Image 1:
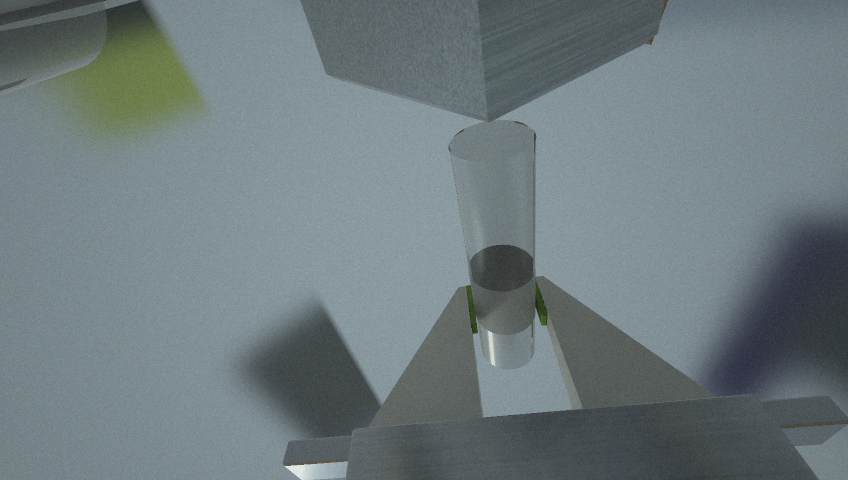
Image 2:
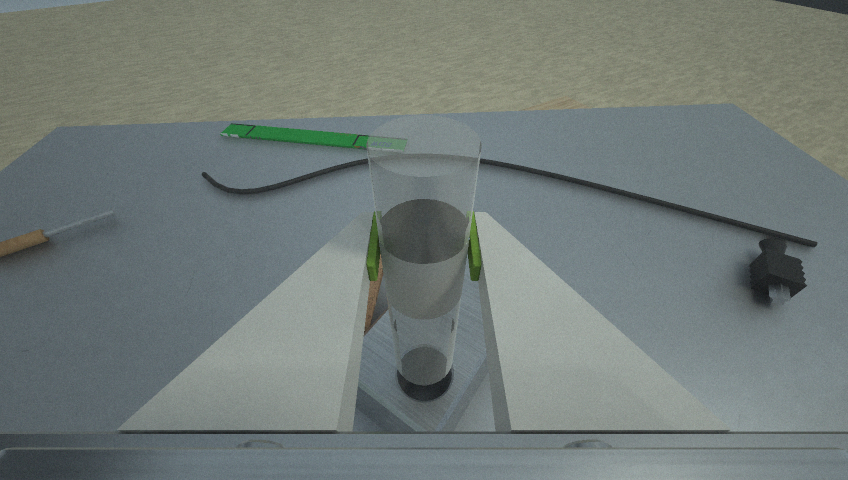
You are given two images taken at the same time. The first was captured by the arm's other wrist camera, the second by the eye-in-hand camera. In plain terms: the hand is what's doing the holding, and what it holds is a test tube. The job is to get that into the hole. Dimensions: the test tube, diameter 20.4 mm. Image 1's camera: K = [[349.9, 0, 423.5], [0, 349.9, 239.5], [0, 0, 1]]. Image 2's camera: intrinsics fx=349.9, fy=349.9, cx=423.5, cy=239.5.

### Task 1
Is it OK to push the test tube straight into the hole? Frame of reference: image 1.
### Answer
Yes. It's lined up and straight, so slide it straight in.

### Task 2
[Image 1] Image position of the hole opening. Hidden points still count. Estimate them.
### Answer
x=485, y=81

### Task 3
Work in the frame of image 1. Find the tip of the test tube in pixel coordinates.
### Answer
x=490, y=136

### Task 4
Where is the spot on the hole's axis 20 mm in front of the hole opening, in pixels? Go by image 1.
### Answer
x=492, y=165

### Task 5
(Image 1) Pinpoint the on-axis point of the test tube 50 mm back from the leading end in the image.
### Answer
x=502, y=281

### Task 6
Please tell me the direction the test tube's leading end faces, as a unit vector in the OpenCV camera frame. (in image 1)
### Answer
[-0.19, -0.76, -0.62]

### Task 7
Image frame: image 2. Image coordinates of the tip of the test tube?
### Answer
x=424, y=357

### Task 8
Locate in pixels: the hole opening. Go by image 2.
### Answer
x=424, y=371

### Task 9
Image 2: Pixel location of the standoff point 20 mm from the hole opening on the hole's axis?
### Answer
x=424, y=347

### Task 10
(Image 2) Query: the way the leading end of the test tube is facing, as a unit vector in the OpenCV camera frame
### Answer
[0.00, 0.69, 0.73]

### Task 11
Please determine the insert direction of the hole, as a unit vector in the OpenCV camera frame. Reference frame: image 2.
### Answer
[0.00, 0.69, 0.73]

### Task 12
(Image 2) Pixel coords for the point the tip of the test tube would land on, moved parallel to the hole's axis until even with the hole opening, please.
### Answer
x=424, y=371

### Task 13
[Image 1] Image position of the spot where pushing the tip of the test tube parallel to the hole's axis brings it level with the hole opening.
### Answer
x=486, y=81
